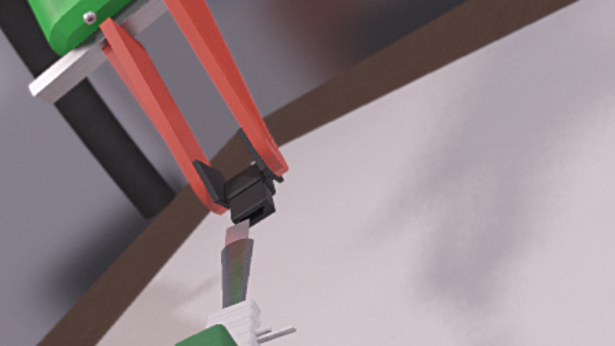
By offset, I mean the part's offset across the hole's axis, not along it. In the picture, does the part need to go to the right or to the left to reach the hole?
It needs to go to the right.
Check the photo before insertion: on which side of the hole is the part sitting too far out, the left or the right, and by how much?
The left, 4.8 mm
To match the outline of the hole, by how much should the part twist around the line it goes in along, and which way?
Anticlockwise, 8°.
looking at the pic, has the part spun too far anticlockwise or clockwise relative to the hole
clockwise
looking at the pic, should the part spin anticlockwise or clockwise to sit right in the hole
anticlockwise
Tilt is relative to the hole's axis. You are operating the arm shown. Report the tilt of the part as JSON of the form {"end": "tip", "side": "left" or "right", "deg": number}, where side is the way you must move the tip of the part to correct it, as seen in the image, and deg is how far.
{"end": "tip", "side": "left", "deg": 5}
